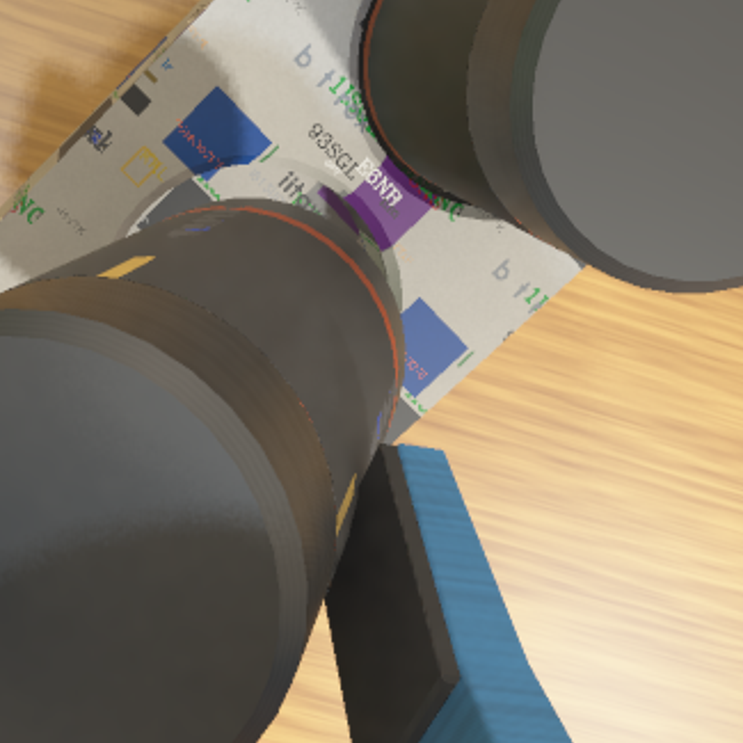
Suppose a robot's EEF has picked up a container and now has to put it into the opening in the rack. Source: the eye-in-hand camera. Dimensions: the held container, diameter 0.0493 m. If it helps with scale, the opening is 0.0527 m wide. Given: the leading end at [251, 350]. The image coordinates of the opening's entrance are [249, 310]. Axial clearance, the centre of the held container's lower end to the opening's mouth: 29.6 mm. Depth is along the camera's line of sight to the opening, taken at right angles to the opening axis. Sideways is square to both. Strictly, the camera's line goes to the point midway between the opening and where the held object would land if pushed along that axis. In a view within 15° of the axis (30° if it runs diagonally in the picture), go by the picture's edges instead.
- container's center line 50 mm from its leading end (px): [170, 435]
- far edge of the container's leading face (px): [307, 475]
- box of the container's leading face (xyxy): [118, 209, 393, 483]
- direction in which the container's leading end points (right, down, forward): [0.28, -0.24, 0.93]
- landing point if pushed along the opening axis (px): [231, 307]
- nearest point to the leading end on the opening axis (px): [272, 353]

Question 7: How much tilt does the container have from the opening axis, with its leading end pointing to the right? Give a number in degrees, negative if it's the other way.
16

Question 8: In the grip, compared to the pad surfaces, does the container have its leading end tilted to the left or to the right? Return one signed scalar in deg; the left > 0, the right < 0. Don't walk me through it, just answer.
-24

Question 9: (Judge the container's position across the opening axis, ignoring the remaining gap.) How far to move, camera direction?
2.1 mm away from the camera.

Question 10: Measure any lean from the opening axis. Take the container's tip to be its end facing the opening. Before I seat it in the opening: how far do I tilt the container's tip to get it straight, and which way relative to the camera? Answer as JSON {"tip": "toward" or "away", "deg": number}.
{"tip": "toward", "deg": 11}

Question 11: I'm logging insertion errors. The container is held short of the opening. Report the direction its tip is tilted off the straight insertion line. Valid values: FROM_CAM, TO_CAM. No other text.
FROM_CAM
